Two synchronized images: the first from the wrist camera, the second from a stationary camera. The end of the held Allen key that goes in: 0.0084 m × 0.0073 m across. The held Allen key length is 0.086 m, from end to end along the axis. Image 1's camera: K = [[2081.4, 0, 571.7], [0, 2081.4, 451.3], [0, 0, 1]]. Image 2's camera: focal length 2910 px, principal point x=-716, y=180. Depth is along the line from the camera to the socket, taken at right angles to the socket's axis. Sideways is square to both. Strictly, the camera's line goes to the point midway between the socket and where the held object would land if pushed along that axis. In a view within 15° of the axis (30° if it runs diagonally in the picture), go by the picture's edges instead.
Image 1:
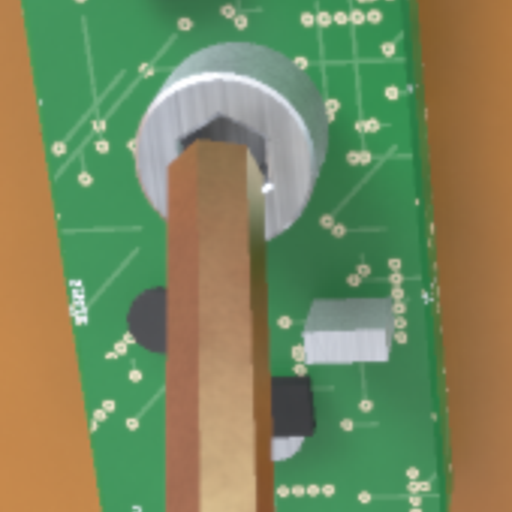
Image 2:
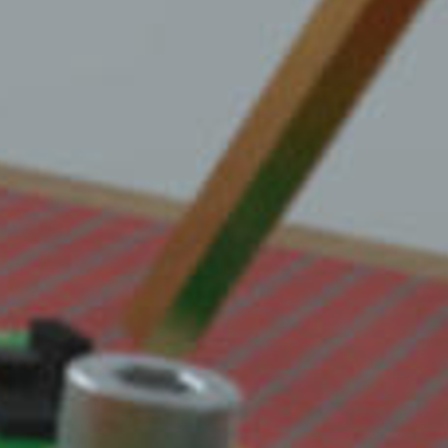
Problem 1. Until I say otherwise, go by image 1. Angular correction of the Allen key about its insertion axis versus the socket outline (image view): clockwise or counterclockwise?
clockwise
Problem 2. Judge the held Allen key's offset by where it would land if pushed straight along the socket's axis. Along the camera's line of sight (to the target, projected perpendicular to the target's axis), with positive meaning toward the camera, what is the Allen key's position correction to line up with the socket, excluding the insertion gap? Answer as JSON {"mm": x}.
{"mm": -1}
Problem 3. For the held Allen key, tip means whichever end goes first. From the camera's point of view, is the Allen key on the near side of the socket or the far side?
The near side.
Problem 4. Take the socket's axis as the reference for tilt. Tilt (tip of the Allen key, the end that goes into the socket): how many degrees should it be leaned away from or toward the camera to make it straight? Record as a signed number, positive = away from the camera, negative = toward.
21°
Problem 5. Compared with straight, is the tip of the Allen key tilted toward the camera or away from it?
The tip is tilted 21° toward the camera.
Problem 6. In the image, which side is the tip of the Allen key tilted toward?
Left
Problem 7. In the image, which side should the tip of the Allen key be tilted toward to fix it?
Right
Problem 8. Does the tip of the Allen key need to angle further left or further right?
Further right
